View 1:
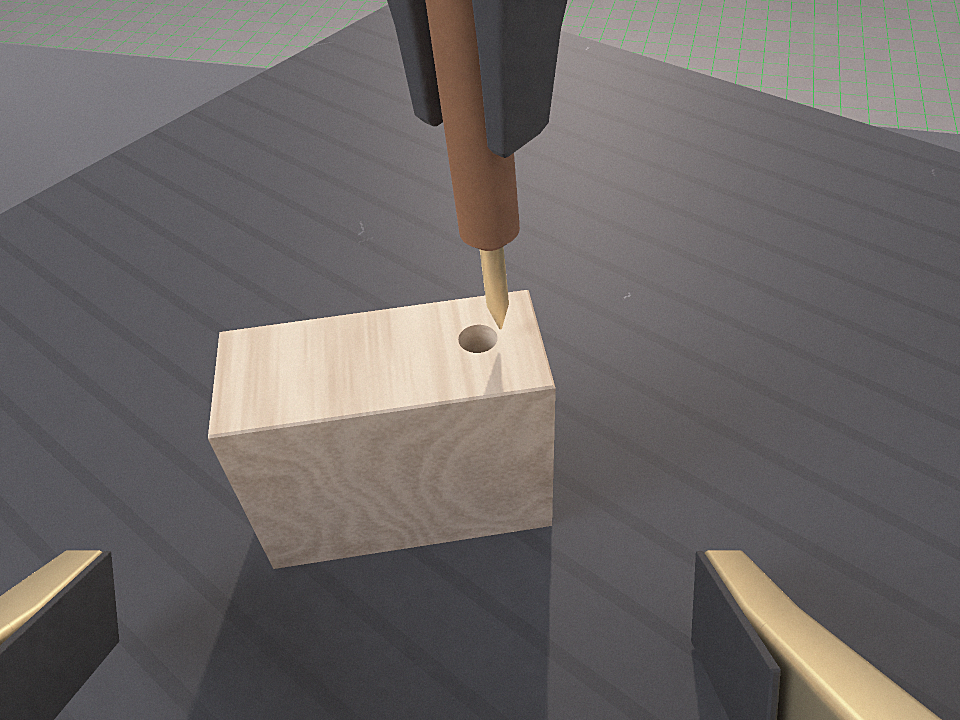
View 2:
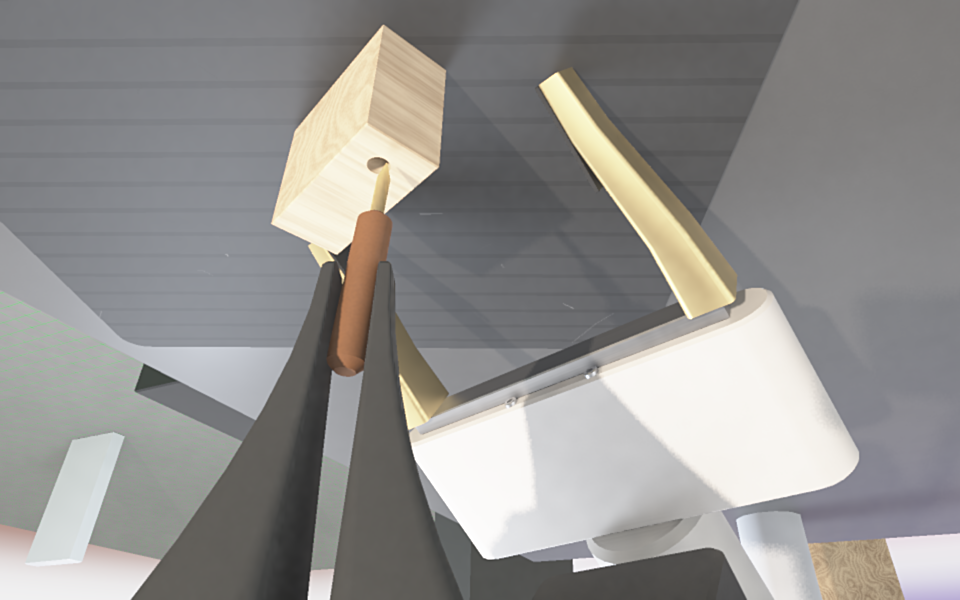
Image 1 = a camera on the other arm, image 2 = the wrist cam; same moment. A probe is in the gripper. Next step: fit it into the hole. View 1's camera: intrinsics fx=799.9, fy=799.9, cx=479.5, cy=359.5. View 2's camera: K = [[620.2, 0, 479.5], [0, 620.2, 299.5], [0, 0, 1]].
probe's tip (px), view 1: (500, 328)
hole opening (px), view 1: (477, 338)
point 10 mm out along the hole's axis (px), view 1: (474, 293)
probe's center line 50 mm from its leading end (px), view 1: (466, 21)
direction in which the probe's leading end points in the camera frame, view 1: [0.10, 0.69, 0.72]
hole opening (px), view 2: (378, 165)
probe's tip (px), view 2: (386, 163)
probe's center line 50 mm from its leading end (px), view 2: (353, 328)
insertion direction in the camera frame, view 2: [0.02, -0.84, 0.54]
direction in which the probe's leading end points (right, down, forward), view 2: [0.07, -0.84, 0.53]
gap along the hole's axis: 1.9 mm
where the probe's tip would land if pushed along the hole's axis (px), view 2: (387, 158)
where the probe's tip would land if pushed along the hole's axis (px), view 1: (500, 336)

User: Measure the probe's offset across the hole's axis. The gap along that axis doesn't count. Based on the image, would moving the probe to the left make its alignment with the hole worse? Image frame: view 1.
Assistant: No

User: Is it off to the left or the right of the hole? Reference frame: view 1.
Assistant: right

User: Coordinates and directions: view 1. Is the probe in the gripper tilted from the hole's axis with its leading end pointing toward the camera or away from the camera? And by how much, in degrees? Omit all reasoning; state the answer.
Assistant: toward, 2°

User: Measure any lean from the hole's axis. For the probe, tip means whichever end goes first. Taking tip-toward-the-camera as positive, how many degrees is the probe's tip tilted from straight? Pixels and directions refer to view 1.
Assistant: 2 degrees

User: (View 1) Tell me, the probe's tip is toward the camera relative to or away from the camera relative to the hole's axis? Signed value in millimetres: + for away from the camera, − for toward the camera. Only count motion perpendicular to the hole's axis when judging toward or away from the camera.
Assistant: 0.1

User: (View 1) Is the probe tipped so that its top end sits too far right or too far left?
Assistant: left

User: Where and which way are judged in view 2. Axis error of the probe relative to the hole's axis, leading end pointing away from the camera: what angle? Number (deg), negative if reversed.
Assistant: -1

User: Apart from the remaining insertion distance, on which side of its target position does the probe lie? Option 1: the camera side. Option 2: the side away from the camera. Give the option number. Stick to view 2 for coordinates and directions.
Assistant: 1

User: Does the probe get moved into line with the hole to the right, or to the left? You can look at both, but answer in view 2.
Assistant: left
